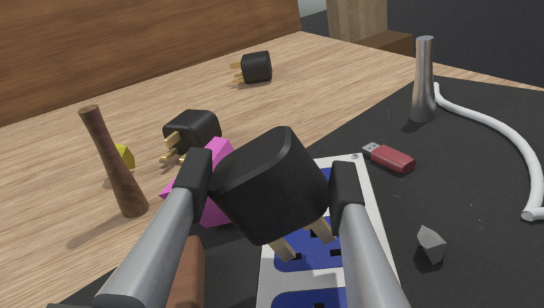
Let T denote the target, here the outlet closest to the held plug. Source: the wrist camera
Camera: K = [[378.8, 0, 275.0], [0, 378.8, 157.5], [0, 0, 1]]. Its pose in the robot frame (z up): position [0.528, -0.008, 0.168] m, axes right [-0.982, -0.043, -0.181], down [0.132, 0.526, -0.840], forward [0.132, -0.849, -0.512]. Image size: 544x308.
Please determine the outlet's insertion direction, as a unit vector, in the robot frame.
[0.00, 0.00, -1.00]
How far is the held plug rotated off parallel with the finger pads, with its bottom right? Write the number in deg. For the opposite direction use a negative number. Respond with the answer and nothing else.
39
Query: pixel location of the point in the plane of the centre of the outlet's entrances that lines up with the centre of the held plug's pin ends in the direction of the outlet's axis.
[314, 260]
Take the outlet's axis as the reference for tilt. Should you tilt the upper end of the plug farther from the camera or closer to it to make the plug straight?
closer
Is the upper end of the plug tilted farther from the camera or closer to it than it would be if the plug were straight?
farther
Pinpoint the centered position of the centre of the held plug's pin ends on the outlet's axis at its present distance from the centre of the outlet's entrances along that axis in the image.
[310, 216]
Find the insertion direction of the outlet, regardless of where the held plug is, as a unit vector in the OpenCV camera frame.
[0.18, 0.84, 0.51]
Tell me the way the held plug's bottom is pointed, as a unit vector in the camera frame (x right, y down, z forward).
[0.56, 0.73, 0.40]
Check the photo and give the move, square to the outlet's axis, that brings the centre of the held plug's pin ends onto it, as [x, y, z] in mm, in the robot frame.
[-1.0, -13.4, 0.0]
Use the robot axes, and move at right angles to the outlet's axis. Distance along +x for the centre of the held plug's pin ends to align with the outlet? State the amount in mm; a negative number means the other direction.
-1.0
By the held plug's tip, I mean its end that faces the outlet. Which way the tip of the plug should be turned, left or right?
It should be turned to the left.
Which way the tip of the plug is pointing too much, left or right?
It points too much to the right.
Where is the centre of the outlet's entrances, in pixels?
[314, 241]
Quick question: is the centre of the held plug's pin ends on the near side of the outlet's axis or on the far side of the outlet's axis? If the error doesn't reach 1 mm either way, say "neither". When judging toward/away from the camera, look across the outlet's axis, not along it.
Near side
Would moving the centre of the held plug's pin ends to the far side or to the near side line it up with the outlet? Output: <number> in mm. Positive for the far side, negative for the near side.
13.3
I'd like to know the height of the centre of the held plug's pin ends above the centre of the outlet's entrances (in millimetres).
17.7 mm
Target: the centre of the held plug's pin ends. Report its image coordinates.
[309, 235]
